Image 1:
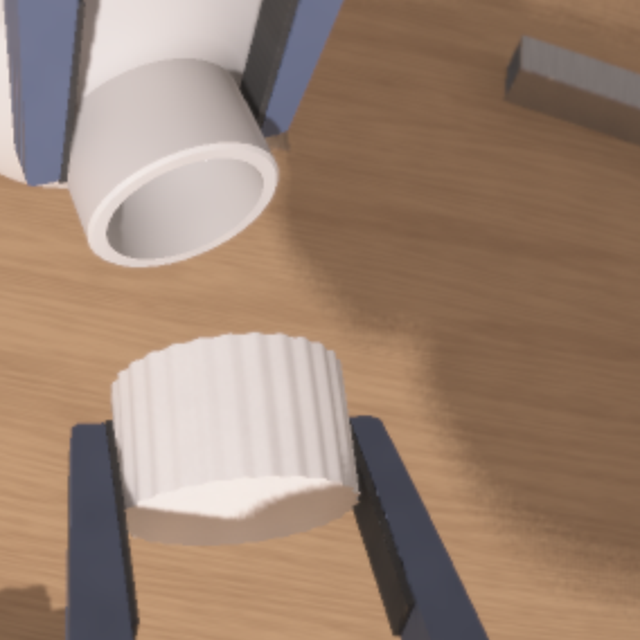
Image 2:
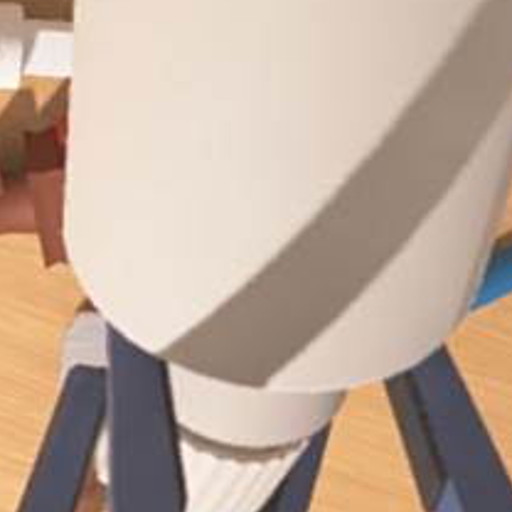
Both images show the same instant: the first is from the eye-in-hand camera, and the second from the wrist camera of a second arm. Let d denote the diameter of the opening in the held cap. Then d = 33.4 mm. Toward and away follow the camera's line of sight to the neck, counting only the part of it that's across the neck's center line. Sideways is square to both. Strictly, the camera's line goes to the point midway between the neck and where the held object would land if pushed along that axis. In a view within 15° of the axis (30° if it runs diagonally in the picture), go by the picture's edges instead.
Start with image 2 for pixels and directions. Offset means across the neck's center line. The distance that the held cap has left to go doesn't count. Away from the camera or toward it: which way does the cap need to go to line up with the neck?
toward
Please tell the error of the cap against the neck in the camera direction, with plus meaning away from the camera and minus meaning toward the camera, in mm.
+18 mm
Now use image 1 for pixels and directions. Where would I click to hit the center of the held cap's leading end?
[226, 383]
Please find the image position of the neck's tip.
[186, 211]
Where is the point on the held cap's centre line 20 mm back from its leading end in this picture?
[237, 502]
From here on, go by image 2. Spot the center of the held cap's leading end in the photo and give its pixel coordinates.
[224, 379]
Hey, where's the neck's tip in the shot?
[247, 369]
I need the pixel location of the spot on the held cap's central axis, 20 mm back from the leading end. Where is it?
[183, 446]
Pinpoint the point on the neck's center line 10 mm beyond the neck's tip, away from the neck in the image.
[238, 411]
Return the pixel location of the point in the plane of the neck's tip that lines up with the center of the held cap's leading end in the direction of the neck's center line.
[241, 289]
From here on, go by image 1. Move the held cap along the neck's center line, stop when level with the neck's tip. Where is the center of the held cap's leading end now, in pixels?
[180, 268]
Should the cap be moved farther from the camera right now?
No
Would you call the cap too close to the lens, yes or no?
No
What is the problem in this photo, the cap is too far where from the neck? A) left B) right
A
